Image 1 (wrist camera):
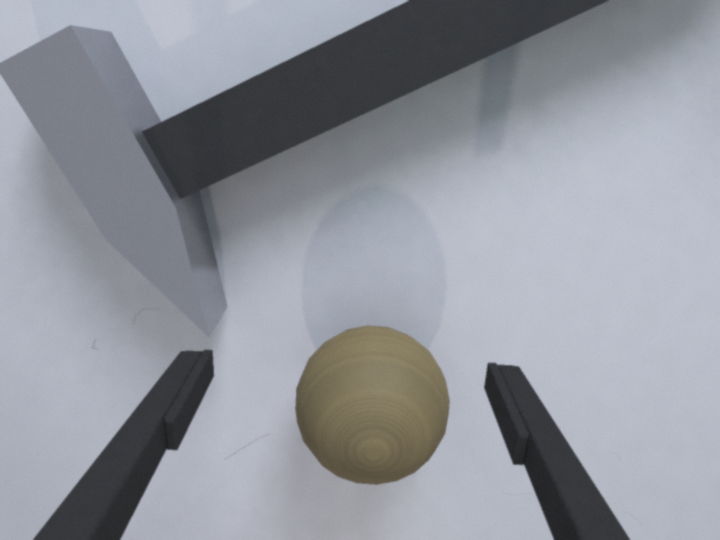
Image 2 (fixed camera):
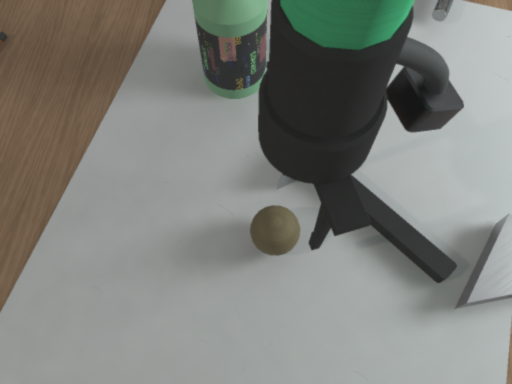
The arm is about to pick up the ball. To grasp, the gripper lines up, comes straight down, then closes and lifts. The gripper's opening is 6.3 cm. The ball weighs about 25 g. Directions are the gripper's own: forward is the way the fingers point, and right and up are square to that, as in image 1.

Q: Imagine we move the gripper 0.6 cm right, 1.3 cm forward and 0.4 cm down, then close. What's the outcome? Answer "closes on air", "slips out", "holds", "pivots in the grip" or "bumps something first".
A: slips out
